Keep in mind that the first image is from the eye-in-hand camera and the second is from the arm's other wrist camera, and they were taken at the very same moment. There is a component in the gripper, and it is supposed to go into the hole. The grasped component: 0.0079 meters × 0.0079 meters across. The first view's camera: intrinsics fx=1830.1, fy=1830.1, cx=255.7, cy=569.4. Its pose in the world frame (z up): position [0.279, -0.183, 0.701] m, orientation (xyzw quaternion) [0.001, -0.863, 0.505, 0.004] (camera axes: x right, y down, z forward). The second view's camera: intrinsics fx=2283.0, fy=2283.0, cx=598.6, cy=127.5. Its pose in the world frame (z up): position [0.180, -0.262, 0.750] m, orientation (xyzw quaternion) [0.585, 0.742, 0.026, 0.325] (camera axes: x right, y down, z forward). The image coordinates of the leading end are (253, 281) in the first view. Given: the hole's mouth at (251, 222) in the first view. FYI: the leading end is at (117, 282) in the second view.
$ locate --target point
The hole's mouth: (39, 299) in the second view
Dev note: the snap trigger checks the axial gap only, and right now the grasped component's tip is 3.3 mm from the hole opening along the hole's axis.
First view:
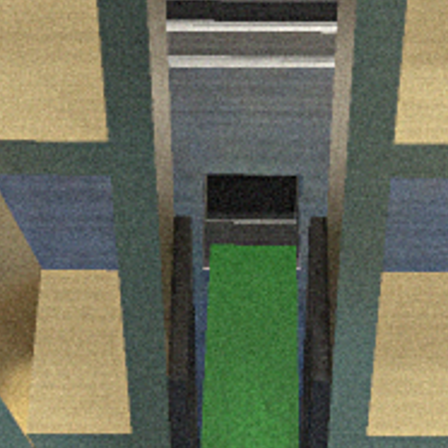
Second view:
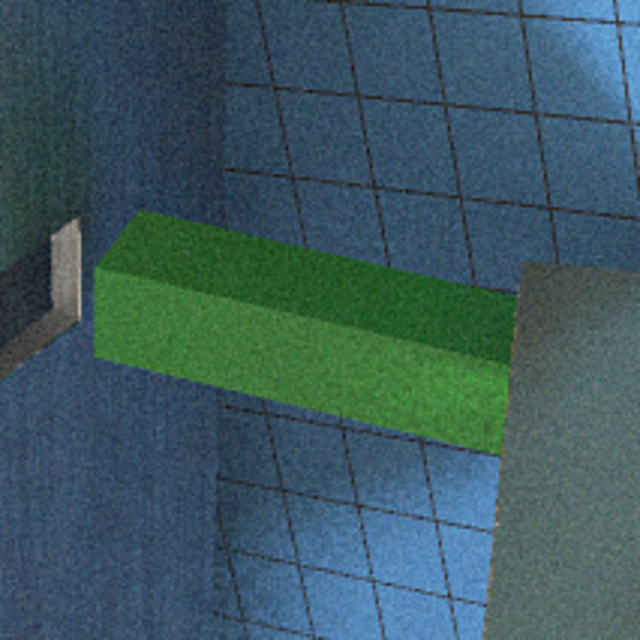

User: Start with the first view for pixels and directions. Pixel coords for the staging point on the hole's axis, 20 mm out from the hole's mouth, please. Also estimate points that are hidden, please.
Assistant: (251, 298)
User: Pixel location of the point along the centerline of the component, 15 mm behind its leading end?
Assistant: (251, 377)
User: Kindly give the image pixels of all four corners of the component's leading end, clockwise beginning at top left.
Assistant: (210, 244), (296, 245), (294, 316), (211, 315)
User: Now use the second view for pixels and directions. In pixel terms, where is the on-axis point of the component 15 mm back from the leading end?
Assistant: (313, 328)
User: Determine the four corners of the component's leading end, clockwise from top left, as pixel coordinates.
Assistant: (139, 209), (138, 296), (94, 357), (94, 267)
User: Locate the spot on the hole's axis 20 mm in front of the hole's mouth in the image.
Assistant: (273, 397)
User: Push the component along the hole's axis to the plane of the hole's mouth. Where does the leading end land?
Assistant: (80, 267)
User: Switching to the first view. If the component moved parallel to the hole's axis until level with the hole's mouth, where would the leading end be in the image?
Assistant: (253, 268)
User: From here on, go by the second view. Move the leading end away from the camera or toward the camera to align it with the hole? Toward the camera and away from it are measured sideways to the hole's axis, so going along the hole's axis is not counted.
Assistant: Toward
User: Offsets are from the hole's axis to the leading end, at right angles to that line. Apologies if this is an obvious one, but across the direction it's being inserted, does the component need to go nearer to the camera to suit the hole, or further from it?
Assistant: nearer
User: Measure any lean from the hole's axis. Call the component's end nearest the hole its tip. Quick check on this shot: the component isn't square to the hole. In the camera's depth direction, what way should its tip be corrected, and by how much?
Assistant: Away from the camera, 10.6°
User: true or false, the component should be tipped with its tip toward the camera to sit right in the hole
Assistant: false
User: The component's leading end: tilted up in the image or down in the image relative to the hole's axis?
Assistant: Down
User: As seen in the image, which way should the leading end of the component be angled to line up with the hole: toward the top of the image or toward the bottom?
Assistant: top
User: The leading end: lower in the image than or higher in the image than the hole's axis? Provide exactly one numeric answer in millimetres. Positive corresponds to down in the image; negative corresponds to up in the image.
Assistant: -3
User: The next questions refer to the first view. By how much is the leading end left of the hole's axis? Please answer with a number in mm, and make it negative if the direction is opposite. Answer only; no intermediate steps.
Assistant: 0
